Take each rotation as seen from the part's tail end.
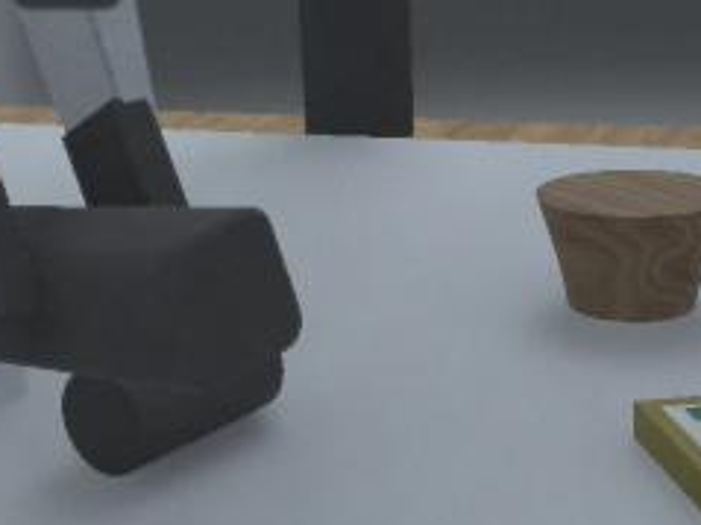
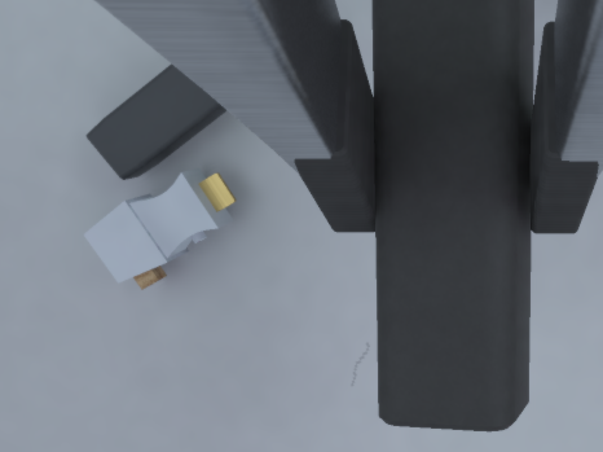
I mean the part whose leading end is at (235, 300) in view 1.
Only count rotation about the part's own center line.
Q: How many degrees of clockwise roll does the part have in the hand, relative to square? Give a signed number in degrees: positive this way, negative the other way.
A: +12
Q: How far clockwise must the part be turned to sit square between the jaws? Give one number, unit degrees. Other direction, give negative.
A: -12
